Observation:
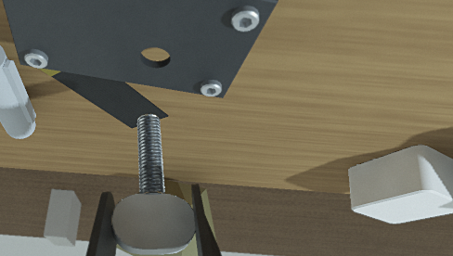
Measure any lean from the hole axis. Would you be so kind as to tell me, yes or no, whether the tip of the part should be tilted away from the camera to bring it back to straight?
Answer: No

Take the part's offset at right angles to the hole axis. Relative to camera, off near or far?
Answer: Far

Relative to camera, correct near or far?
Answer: Near

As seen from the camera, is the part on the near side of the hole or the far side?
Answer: far

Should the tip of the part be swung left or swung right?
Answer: It should be swung right.

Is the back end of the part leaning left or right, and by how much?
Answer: Right, 7°
